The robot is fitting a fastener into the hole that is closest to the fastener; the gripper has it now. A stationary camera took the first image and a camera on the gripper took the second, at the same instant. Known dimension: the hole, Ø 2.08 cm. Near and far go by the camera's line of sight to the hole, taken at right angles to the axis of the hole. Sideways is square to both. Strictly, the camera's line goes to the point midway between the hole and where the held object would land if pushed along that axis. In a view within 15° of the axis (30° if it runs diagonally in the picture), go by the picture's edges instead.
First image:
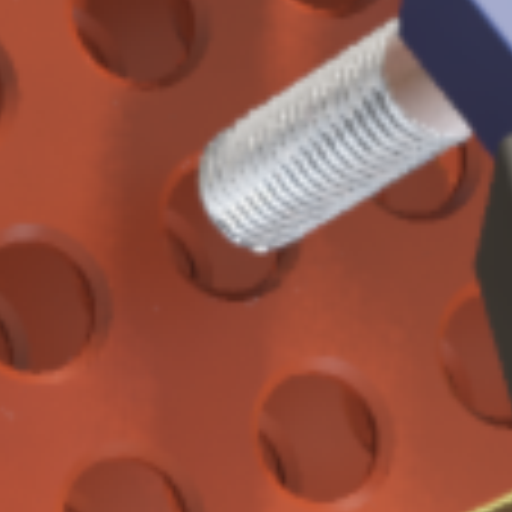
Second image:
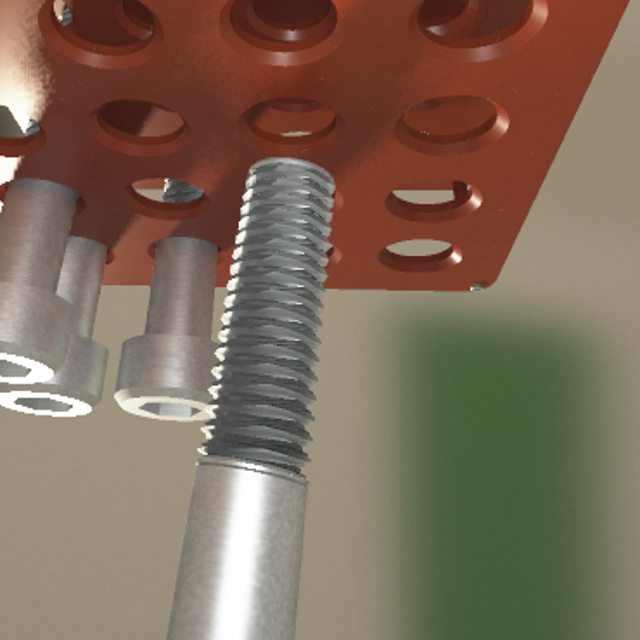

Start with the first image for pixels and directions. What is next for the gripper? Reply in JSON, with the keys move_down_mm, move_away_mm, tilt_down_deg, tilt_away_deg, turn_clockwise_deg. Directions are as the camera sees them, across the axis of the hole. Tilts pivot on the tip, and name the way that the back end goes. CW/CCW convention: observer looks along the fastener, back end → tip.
{"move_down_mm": 2.7, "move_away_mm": -0.4, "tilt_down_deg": 0, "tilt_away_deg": -7, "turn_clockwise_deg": 0}

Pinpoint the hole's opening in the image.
(231, 223)

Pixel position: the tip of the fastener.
(251, 190)

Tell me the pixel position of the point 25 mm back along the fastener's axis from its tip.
(331, 140)

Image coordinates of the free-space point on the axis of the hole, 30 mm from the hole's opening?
(309, 176)

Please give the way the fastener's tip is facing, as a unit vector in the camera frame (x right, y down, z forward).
[-0.51, 0.33, 0.80]

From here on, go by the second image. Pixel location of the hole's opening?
(291, 128)

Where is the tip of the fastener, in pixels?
(291, 176)

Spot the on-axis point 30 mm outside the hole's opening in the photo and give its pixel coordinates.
(290, 255)

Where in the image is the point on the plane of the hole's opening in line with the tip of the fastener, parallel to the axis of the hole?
(291, 135)

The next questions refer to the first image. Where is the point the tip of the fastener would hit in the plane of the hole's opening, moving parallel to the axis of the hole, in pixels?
(224, 206)
